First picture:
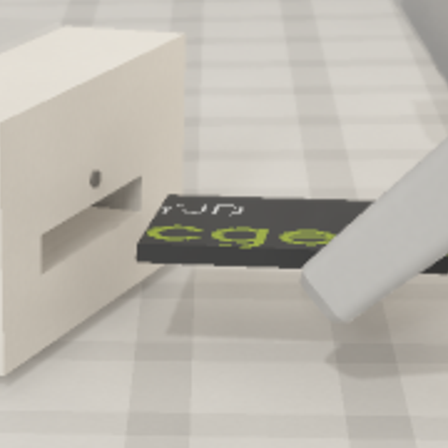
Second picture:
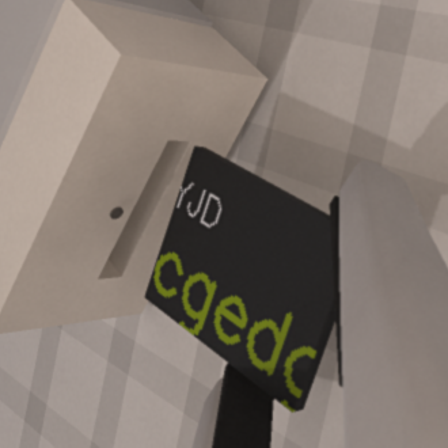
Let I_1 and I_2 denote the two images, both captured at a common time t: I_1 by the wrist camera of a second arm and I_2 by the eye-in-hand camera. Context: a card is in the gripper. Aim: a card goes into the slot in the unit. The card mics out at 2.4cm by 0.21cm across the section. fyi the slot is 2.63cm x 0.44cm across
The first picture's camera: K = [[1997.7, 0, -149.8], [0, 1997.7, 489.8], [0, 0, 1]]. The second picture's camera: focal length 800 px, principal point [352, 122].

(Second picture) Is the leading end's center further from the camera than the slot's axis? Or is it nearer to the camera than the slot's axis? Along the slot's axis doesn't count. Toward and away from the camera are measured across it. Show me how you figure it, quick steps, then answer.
The second picture: leading end at [173, 222], slot at [143, 211]
The first picture: leading end at [152, 226], slot at [93, 222]
Let g be the gap along the axis, d the offset away from the second picture's camera, and s the offset to the right in the second picture
s ≈ 2.5 mm
In the second picture it looks 3.9 mm out along the axis: 0.79 g + 0.61 d - 0.01 s = 3.9
In the first picture it looks -0.3 mm across the axis (down is positive): 0.94 d + 0.35 s = -0.3
Solving: g = 5.9 mm, d = -1.3 mm
=> Nearer
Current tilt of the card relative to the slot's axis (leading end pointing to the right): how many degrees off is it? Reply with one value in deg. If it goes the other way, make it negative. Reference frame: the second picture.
-12
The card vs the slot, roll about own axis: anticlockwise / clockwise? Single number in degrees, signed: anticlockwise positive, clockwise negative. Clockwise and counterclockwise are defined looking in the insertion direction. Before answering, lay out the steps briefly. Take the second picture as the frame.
Across its leading end, its midline runs from [148, 296] to [198, 145]
Matched to the slot, that would run from [152, 296] to [195, 145]
So it's rolled about 3° clockwise
=> -3
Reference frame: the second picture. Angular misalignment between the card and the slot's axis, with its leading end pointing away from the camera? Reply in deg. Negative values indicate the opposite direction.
+9
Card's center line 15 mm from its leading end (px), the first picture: [289, 231]
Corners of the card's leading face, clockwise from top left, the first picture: [166, 194], [166, 212], [135, 262], [136, 243]
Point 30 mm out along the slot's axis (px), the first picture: [357, 252]
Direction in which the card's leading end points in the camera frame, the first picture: [-0.96, -0.07, 0.27]
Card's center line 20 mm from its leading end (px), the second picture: [264, 281]
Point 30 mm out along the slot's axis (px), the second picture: [255, 353]
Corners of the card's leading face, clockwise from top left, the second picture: [193, 145], [204, 146], [154, 296], [143, 296]
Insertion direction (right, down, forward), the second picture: [-0.63, -0.56, 0.54]
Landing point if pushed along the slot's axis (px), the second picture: [153, 197]
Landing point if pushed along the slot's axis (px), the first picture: [103, 221]
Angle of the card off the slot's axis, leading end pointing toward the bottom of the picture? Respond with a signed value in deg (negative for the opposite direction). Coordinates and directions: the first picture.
+4
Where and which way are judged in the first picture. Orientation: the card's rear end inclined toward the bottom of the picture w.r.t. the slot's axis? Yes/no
No
